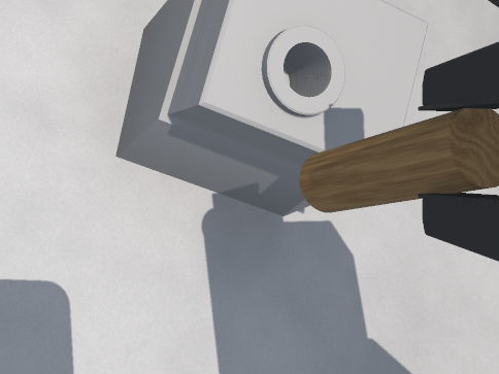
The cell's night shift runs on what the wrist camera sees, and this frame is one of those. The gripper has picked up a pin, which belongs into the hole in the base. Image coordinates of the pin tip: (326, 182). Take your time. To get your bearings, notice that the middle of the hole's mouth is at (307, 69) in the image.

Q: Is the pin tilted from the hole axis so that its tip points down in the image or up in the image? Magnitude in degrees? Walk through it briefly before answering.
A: Tip at (326, 182)
30 mm back along its center line: (424, 159)
If it were straight, that would be at (427, 178)
The difference has a component of 19.2 px up in the image
At about 5.51 px/mm, that's 19.2 / 5.51 = 3.5 mm
Its rear end leans asin(3.5 / 30) = 7° that way, so its tip points down in the image
So: Down, 7°
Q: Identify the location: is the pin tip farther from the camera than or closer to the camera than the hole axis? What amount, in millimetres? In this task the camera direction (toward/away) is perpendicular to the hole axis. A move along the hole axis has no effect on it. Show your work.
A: Tip at (326, 182), hole at (307, 69)
Gap along the axis ≈ 15.9 mm
Pushed straight in, it lands at (287, 183)
Its miss has a component of 40.8 px closer to the camera
Scale that way ≈ 3.44 px/mm
Offset = 40.8 / 3.44 = 11.9 mm
So: Closer, 11.9 mm
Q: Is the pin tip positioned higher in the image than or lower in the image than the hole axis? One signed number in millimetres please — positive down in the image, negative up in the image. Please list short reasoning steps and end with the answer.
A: Tip at (326, 182), hole at (307, 69)
Gap along the axis ≈ 15.9 mm
Pushed straight in, it lands at (287, 183)
Its miss has a component of 108.5 px down in the image
Scale that way ≈ 3.98 px/mm
Offset = 108.5 / 3.98 = 27.3 mm
So: 27.3
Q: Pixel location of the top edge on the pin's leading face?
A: (318, 152)
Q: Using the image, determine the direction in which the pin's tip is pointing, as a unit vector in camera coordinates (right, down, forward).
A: [-0.29, 0.18, 0.94]
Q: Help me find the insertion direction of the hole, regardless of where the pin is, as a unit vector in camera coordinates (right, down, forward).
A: [-0.30, 0.06, 0.95]
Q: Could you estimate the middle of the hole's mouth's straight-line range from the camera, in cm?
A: 17.4 cm
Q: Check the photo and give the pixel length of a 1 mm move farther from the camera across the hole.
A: 3.4
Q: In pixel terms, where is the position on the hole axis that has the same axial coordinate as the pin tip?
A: (347, 56)
